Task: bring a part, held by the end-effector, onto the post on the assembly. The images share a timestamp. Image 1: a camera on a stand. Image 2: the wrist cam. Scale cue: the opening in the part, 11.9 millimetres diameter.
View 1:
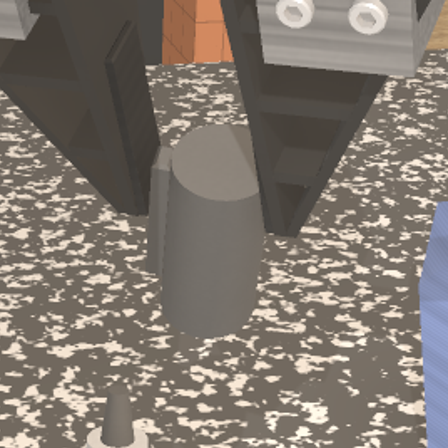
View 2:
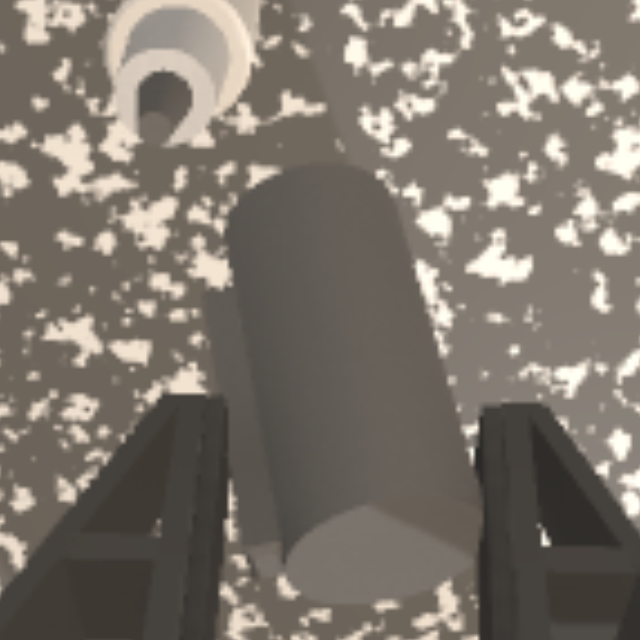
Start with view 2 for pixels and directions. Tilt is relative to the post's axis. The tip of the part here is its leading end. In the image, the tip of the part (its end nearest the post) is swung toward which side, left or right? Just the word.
left

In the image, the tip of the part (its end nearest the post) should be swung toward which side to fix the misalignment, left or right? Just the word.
right

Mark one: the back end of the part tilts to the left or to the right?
right

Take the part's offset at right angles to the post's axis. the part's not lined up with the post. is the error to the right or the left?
to the right

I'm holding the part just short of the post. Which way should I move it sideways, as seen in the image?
Left.

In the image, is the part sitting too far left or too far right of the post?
Right

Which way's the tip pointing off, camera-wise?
Toward the camera.
